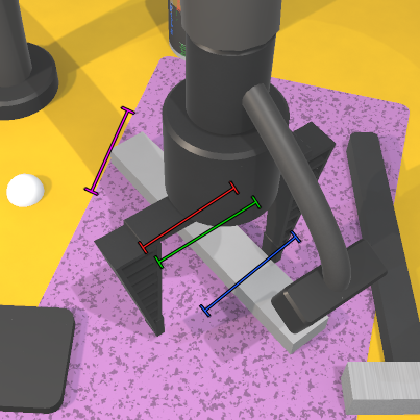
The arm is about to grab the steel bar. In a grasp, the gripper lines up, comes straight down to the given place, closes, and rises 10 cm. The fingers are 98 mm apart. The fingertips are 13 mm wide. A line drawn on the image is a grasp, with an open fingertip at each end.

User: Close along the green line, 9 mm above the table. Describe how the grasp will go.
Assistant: It's held firmly, and lifts cleanly.
